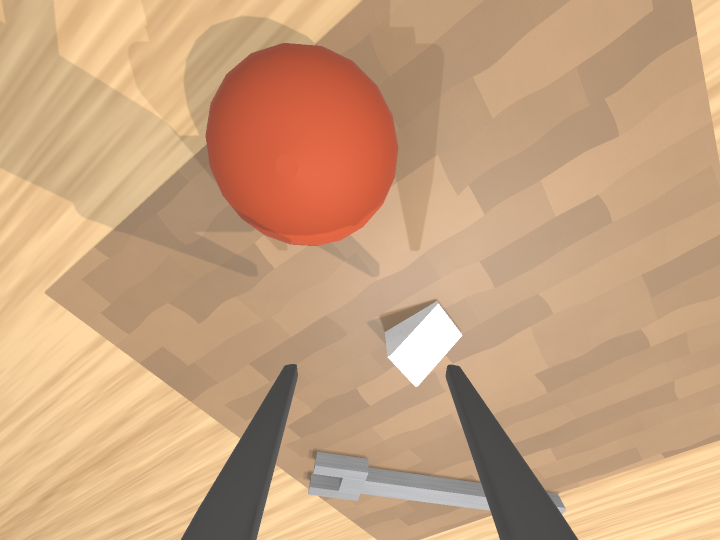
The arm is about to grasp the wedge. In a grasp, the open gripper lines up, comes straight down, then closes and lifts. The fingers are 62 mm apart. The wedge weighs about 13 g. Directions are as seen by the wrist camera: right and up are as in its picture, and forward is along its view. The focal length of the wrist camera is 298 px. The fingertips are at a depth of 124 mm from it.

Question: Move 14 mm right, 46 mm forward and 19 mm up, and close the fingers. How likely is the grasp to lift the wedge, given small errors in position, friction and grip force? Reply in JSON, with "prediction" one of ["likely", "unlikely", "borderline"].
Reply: {"prediction": "unlikely"}

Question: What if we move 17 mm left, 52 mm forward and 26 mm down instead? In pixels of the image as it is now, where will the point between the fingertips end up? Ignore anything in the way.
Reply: (340, 385)
